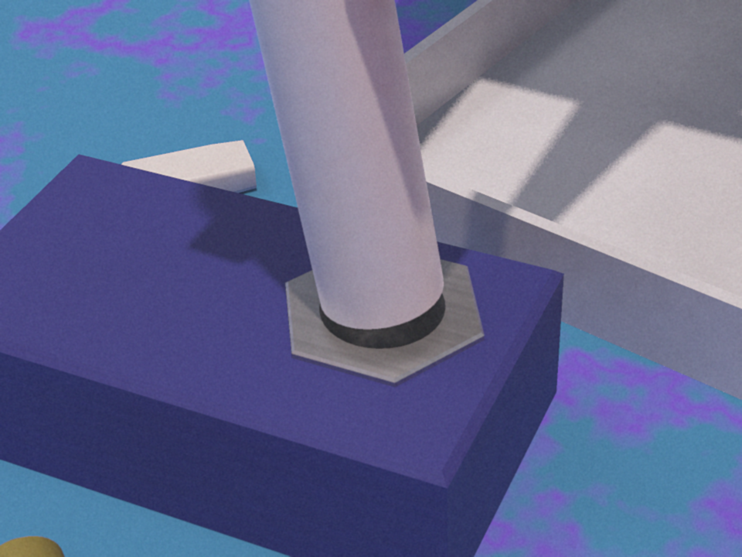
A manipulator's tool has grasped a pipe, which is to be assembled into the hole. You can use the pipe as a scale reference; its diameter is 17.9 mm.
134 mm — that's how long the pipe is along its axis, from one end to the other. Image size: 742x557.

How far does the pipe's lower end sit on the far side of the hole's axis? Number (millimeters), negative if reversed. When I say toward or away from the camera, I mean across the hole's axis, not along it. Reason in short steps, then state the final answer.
Tip at (381, 290), hole at (382, 306)
Gap along the axis ≈ 3.0 mm
Pushed straight in, it lands at (382, 306)
Its miss has a component of 0.0 px closer to the camera
Scale that way ≈ 4.49 px/mm
Offset = 0.0 / 4.49 = 0.0 mm
Answer: 0.0
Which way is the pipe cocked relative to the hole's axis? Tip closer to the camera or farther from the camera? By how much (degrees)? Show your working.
If it were straight, the pipe would be seen about 50° from end-on
It's seen about 55° from end-on
Its back end leans 55 - 50 = 5° farther from the camera, so its tip points closer to the camera
Answer: closer, 5°
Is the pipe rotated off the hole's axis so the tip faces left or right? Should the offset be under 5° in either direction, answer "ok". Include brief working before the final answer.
Tip at (381, 290)
30 mm back along its center line: (344, 106)
If it were straight, that would be at (374, 113)
The difference has a component of 30.8 px left
At about 7.65 px/mm, that's 30.8 / 7.65 = 4.0 mm
Its back end leans asin(4.0 / 30) = 8° that way, so its tip points right
Answer: right
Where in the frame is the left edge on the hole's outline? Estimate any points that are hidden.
(319, 308)
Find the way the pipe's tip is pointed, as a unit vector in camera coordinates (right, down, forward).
[0.17, 0.81, 0.56]
